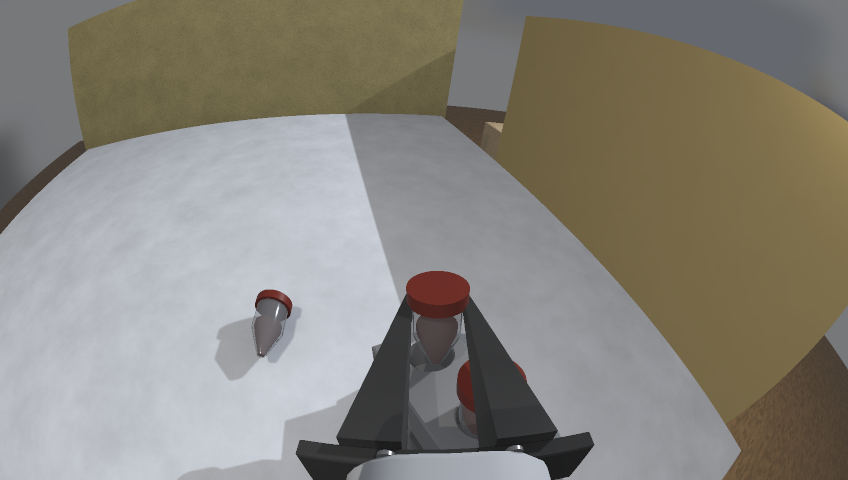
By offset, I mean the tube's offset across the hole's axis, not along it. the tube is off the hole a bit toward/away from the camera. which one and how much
toward, 9.0 mm
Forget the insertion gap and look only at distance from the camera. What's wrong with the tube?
Too close to the camera.
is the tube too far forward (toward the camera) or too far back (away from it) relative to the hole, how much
too far forward, 9.0 mm
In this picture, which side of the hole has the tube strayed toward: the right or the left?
It has strayed toward the right.
